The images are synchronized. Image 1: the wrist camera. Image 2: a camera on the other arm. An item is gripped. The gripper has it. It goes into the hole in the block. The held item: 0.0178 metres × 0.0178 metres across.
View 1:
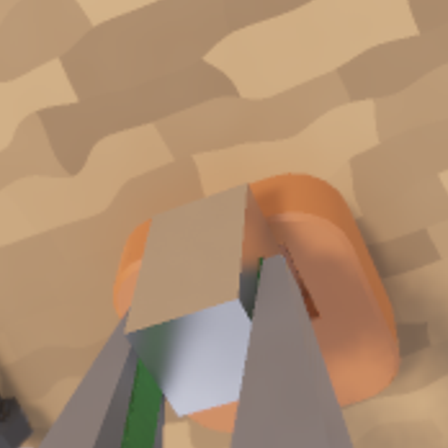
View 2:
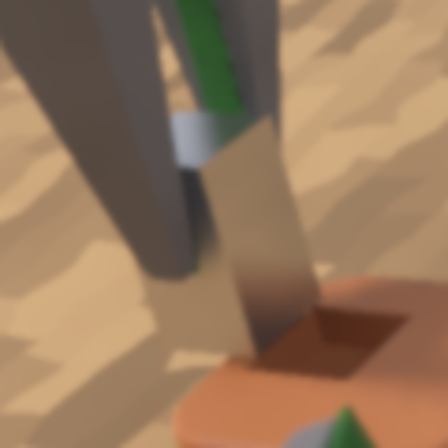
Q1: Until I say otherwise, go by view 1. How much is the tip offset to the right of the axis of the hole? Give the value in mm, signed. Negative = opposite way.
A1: -7.2
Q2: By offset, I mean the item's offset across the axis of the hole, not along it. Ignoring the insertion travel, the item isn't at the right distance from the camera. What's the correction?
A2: Move it farther from the camera.
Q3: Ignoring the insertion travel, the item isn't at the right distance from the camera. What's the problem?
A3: It's too close to the camera.
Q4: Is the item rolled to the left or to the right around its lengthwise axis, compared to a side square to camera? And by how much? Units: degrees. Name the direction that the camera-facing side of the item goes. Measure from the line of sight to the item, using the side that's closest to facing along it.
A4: 30° left
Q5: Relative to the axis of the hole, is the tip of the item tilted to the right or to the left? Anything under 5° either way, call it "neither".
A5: neither
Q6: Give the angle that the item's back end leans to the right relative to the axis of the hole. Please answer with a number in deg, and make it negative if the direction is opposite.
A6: 0
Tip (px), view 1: [220, 239]
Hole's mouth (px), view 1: [256, 296]
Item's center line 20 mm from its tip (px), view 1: [212, 311]
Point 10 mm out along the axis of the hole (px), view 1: [254, 332]
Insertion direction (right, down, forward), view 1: [0.04, -0.52, 0.85]
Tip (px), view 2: [243, 323]
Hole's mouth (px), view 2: [329, 341]
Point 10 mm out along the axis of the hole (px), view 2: [313, 284]
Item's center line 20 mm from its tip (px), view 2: [208, 208]
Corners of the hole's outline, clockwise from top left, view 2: [245, 368], [313, 306], [411, 315], [346, 380]
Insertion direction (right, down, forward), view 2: [0.17, 0.90, 0.40]
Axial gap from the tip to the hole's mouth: 1.8 mm
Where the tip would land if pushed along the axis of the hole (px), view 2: [246, 333]
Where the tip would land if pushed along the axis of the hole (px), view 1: [221, 233]
